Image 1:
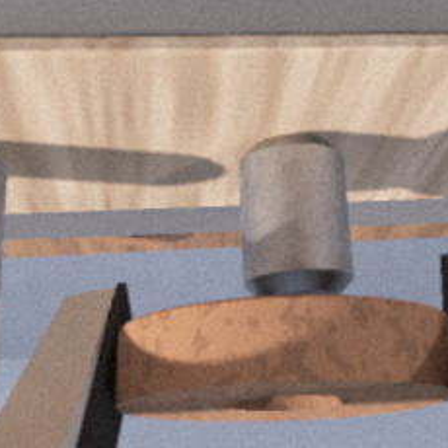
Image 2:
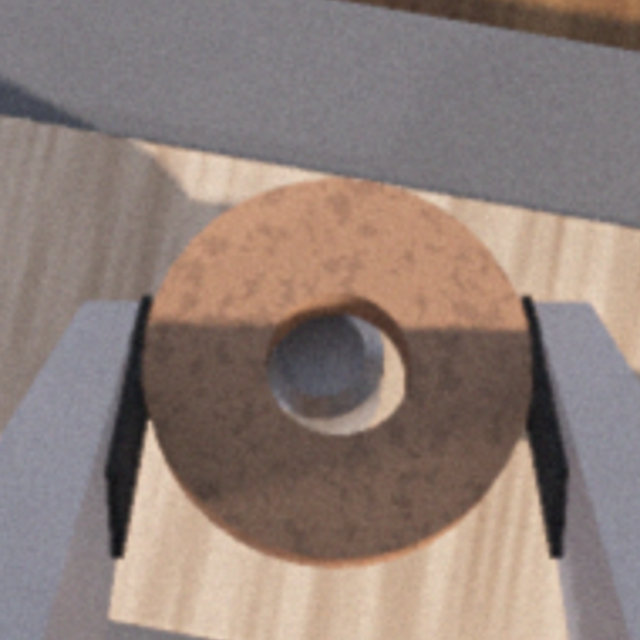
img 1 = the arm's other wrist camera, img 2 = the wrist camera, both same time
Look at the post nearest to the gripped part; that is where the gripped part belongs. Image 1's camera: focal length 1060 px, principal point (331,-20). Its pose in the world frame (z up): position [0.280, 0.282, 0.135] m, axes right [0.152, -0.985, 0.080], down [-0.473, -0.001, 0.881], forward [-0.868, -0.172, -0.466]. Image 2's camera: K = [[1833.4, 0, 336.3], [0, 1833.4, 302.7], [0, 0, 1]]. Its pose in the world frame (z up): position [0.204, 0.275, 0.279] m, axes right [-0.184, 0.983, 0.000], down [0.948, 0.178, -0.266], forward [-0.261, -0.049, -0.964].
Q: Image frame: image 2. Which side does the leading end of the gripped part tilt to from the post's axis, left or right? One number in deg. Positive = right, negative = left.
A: -2
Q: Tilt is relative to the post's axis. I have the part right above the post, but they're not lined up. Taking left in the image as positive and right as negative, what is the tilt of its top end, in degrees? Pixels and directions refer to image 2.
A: -2°
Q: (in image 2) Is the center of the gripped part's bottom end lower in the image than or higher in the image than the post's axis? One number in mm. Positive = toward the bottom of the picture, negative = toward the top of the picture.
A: 3.7
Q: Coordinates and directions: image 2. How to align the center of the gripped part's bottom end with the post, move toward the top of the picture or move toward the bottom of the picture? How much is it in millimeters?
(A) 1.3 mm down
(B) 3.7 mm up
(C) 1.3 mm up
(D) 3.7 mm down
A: B
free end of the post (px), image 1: (300,299)
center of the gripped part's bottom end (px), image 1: (286,328)
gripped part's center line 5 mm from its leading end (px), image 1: (287,379)
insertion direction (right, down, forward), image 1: [-0.08, -0.88, 0.47]
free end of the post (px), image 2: (320,352)
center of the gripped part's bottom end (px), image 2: (335,381)
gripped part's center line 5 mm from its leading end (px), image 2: (337,369)
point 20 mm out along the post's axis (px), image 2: (318,294)
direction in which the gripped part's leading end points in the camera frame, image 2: [-0.04, 0.27, 0.96]
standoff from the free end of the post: 3.6 mm
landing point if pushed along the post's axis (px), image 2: (335,390)
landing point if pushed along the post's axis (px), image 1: (284,293)
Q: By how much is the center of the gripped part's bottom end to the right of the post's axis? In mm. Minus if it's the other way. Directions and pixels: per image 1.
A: -1.6
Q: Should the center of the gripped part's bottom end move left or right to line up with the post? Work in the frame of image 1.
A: right
